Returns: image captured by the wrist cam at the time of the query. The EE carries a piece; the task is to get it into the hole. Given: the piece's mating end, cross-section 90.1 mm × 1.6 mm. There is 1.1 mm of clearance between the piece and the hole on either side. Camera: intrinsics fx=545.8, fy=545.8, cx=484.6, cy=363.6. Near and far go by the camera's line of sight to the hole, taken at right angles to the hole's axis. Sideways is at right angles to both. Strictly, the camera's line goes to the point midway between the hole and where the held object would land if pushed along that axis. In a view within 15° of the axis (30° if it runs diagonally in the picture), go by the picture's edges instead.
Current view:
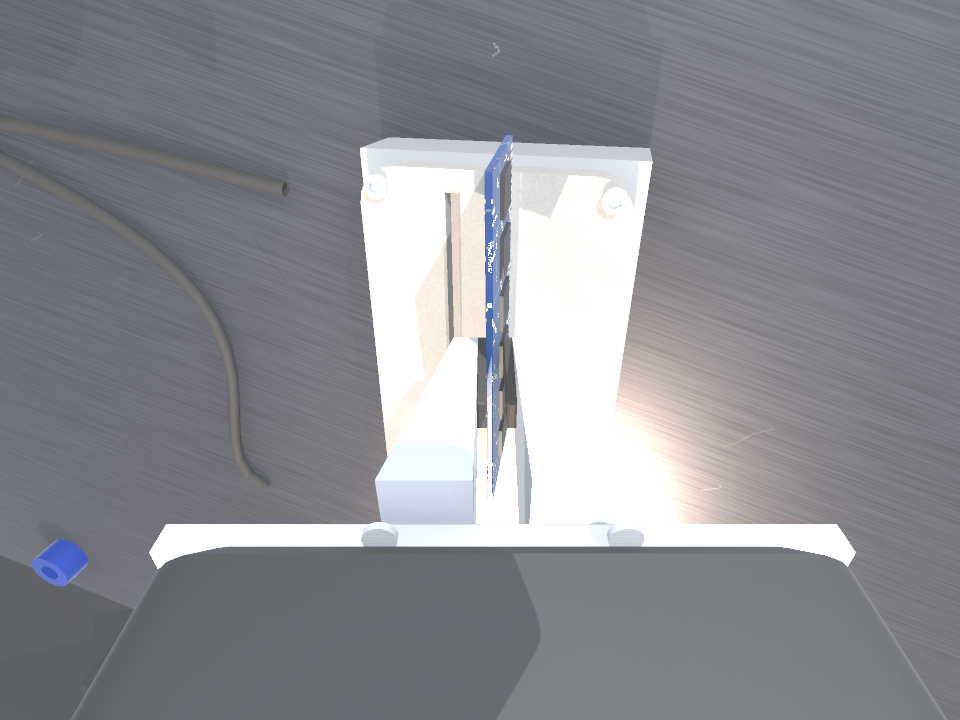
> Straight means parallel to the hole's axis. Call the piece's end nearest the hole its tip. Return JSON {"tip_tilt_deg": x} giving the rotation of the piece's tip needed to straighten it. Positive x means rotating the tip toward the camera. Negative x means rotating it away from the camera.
{"tip_tilt_deg": -3}
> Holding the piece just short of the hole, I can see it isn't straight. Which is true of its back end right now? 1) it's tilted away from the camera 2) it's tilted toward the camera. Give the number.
1
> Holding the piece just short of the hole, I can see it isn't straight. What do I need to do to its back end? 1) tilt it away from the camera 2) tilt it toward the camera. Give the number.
2
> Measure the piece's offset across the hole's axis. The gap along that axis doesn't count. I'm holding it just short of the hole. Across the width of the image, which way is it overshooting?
To the right.
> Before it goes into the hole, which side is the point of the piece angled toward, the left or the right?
It's angled toward the left.
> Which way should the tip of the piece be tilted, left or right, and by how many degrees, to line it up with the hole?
Right, 5 degrees
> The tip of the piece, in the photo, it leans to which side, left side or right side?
left
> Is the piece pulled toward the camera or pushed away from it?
pulled
